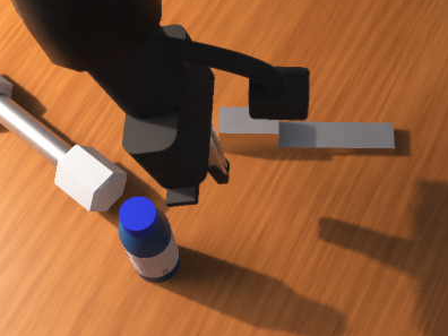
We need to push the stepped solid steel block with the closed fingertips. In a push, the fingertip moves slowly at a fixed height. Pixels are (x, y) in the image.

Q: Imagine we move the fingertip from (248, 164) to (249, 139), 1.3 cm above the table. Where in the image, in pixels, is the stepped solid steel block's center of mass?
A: (282, 133)

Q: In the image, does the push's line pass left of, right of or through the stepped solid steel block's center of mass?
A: Left of it

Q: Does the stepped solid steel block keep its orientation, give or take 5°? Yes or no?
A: No
